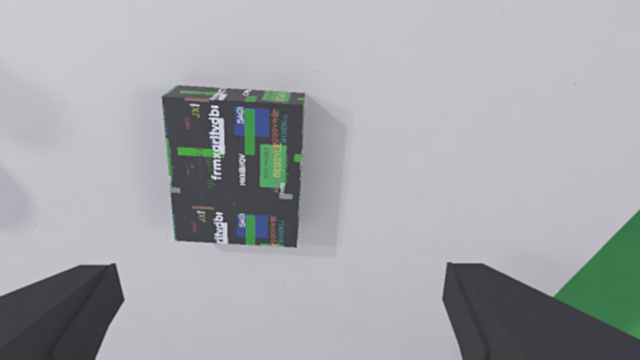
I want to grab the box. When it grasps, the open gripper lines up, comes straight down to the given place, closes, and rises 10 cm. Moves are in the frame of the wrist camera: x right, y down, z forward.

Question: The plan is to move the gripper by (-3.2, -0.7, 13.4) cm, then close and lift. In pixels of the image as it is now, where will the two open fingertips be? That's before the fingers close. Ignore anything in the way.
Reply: (170, 214) and (320, 213)

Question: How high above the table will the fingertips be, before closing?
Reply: 1.0 cm

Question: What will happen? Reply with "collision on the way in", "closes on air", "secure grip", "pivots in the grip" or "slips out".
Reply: secure grip

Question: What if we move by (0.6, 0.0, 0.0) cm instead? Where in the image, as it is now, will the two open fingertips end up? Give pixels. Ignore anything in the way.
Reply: (142, 281) and (465, 280)

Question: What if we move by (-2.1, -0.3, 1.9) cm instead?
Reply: (77, 256) and (355, 255)
